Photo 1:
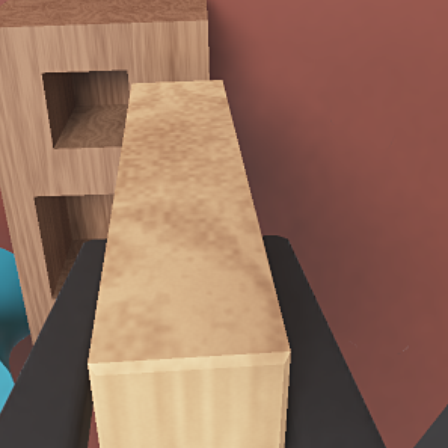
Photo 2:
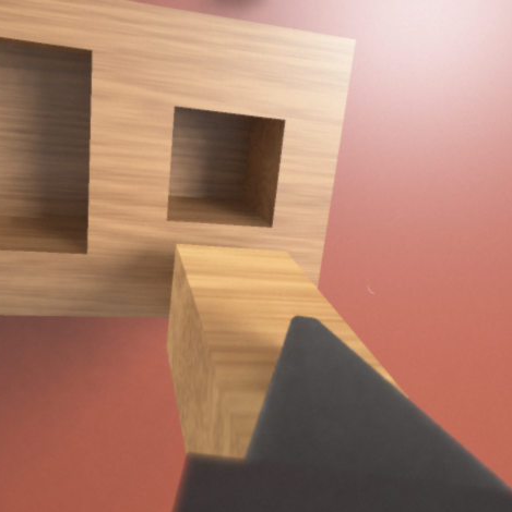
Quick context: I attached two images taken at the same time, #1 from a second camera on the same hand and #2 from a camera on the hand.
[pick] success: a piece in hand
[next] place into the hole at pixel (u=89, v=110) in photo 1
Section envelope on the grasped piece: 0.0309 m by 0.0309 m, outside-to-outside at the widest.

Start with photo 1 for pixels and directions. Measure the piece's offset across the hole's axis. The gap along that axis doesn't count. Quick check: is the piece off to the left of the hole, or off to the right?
It's off to the right.
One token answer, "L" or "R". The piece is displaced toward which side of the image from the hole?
R
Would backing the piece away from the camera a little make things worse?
No
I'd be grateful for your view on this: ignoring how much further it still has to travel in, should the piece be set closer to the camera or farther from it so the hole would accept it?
farther
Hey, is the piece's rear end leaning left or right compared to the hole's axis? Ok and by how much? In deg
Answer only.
Right, 3.0 degrees
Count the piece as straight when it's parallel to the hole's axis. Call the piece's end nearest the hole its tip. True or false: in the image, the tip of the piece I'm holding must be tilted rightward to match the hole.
True
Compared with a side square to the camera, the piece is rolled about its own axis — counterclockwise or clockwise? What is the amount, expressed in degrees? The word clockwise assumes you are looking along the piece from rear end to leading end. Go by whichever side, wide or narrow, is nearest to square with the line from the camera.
Clockwise, 0.3 degrees
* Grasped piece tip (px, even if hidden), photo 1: [178, 120]
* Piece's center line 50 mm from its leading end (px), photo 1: [182, 202]
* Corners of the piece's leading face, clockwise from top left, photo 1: [135, 85], [218, 82], [218, 154], [141, 157]
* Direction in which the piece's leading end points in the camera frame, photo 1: [-0.05, -0.40, 0.91]
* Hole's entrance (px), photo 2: [226, 170]
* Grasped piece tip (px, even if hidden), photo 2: [225, 297]
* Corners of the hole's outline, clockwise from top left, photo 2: [174, 106], [285, 119], [272, 227], [166, 220]
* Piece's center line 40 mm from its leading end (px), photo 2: [255, 365]
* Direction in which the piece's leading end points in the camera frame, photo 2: [-0.25, -0.39, 0.89]
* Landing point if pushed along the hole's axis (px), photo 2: [217, 283]
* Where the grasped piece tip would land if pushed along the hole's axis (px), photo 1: [179, 106]
